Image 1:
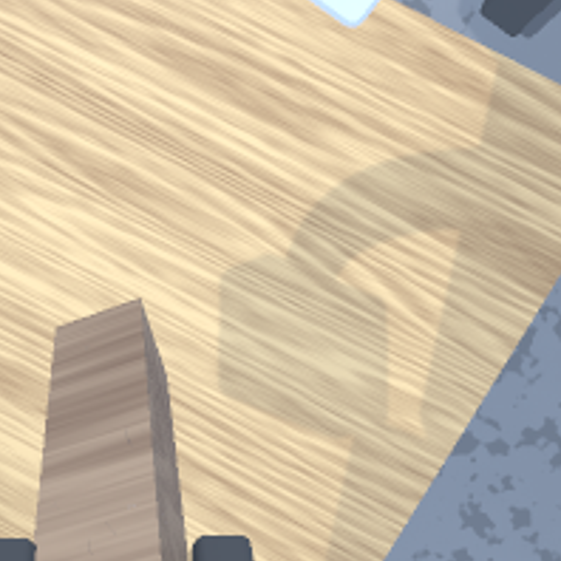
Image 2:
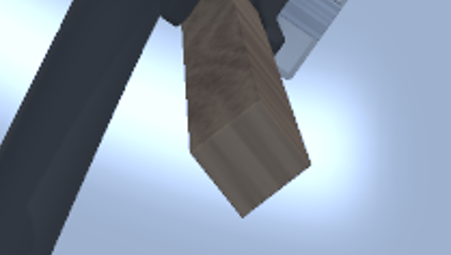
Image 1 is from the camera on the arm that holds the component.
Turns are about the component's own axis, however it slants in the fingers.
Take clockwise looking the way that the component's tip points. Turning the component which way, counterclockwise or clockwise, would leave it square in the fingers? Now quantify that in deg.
Clockwise, 18°
